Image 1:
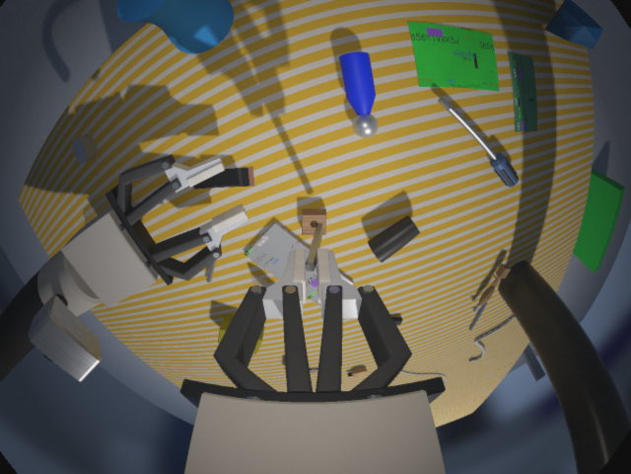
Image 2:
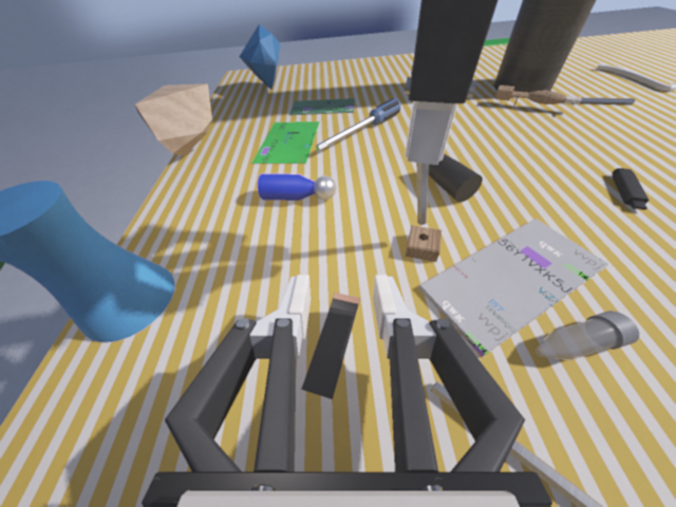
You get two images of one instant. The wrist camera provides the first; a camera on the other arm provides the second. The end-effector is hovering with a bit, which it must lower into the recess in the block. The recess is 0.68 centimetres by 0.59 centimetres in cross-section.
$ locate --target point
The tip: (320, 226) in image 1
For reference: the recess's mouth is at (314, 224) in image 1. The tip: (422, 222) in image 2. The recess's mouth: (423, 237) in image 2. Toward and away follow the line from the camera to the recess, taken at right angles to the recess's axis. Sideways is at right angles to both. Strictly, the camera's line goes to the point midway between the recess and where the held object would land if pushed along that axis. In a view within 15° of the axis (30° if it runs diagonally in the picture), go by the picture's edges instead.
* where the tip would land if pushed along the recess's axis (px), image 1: (319, 221)
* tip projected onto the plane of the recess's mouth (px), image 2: (419, 231)
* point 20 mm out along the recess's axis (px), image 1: (314, 237)
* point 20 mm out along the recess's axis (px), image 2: (430, 213)
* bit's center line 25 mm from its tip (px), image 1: (317, 238)
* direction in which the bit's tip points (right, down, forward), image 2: [0.25, 0.55, 0.79]
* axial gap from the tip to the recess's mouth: 8 mm
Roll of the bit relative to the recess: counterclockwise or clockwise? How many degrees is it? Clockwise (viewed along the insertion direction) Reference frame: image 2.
Unclear from this view: somewhere between 14 degrees clockwise and 18 degrees counterclockwise. A closer look or another angle would help.
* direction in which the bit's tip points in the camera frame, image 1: [0.13, -0.35, 0.93]
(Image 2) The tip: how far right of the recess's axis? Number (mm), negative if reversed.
-3
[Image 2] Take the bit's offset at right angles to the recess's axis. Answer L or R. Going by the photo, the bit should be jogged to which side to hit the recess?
R
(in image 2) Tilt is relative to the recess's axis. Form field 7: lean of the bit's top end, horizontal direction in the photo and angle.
Left, 8°
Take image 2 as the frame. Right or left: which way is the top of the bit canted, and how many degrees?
Left, 8 degrees
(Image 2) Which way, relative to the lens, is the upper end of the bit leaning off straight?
Toward the lens
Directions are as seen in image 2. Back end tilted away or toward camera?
toward
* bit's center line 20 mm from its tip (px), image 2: (422, 199)
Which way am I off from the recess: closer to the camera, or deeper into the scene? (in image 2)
Deeper into the scene.
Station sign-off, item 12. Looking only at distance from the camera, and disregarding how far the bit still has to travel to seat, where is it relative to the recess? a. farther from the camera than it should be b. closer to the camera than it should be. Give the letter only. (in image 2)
a
